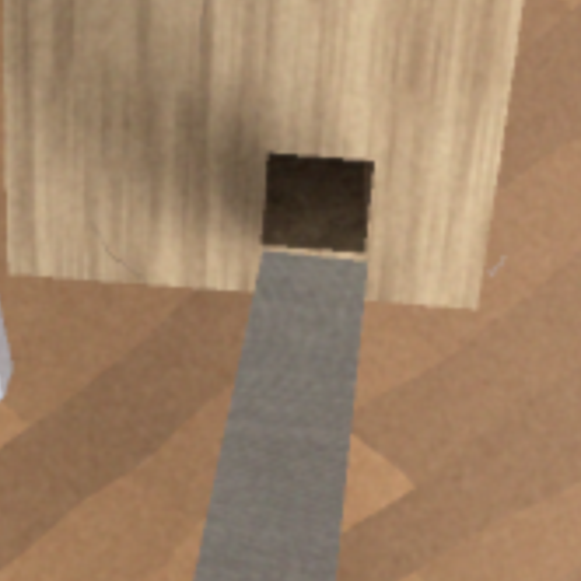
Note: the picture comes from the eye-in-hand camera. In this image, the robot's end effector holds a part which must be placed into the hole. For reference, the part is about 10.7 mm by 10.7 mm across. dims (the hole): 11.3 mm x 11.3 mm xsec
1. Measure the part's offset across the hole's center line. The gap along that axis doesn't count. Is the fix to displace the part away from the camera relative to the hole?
No

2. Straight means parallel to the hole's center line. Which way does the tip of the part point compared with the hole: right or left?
Right

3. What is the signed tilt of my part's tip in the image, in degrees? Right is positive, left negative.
4°
